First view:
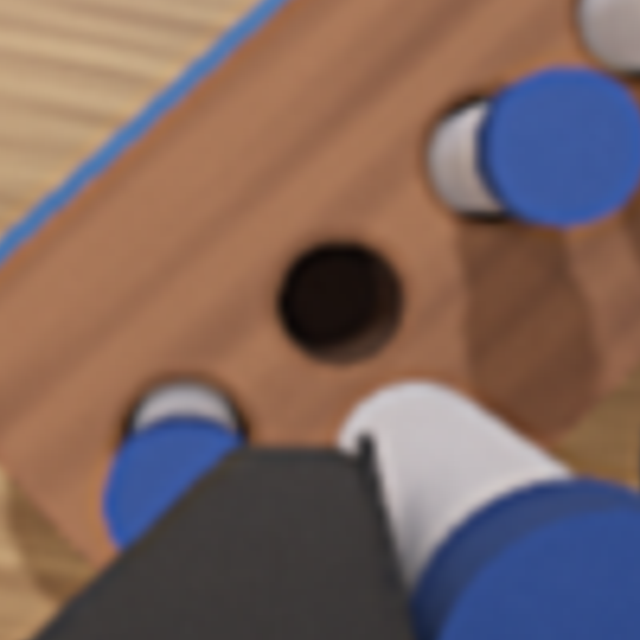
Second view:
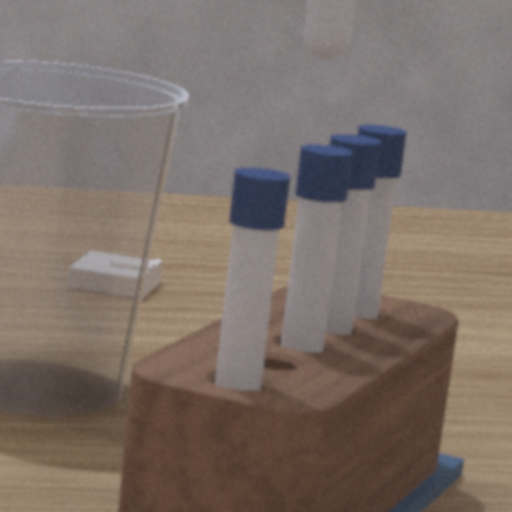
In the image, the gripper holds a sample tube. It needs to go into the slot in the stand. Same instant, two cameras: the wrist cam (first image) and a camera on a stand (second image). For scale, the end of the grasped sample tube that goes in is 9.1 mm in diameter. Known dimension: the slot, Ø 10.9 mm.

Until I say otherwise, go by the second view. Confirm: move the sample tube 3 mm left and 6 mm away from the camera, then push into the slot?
Yes. It's already straight, so go ahead.
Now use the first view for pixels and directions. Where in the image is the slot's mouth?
(341, 303)
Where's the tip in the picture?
(409, 455)
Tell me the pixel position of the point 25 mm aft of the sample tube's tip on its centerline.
(450, 502)
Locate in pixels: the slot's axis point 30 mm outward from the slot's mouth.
(366, 318)
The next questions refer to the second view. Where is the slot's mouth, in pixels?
(271, 360)
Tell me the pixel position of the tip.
(325, 57)
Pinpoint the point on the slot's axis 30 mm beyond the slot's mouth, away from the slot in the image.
(288, 219)
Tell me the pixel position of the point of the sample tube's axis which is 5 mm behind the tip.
(328, 31)
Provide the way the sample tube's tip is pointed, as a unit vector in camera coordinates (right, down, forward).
[-0.09, 0.95, 0.31]
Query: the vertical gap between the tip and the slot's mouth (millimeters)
64
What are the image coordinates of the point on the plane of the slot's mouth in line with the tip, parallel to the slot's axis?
(286, 370)
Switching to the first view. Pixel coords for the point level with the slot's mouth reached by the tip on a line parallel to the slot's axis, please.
(344, 383)
